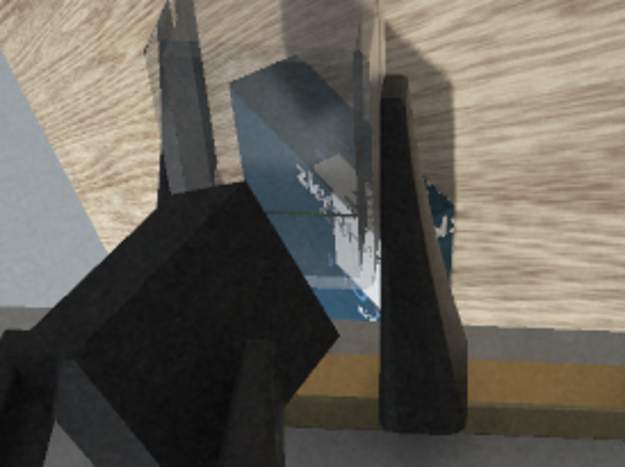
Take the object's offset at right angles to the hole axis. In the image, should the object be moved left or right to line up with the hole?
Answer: Left
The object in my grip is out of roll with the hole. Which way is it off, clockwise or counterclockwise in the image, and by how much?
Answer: Counterclockwise, by 28°.
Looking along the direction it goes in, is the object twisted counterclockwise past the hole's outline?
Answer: Yes.
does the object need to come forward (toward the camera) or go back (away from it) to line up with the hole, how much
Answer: forward, 3 mm
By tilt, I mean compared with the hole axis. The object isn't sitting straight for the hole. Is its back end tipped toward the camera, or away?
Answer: Away
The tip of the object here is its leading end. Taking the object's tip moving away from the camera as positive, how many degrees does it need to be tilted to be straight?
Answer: 11°
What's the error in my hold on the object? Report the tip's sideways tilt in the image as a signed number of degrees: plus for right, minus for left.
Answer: 23°
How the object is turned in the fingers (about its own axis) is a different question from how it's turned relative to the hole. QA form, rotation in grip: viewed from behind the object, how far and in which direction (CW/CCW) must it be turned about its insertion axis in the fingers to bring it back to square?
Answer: 29° CW
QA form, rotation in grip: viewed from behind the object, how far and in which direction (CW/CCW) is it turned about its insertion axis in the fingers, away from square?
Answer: 29° CCW
